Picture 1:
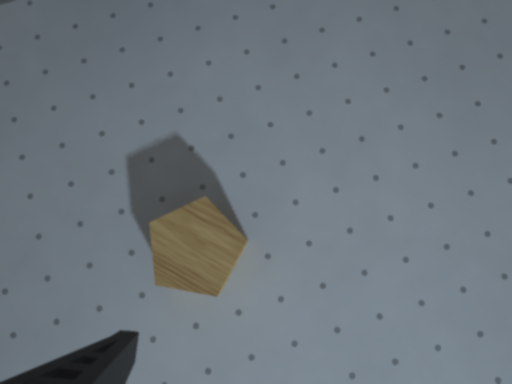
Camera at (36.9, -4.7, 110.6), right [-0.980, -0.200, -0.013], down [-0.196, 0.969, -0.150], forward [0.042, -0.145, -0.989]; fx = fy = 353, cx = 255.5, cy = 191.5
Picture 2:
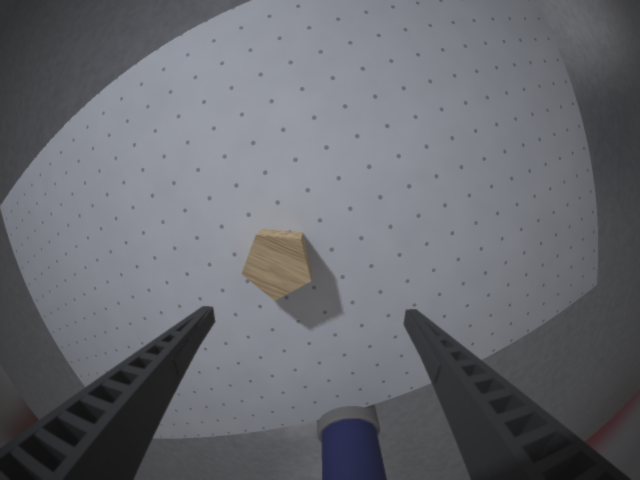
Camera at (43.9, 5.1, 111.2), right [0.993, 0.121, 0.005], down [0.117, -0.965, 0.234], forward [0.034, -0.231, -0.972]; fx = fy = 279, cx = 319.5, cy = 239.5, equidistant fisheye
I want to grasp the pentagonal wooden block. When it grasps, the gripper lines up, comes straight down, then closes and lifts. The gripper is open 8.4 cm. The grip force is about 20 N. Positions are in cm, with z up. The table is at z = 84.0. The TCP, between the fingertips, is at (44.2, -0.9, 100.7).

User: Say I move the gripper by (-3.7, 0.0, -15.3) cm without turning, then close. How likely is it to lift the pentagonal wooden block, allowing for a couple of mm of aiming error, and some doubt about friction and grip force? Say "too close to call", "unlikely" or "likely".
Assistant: too close to call
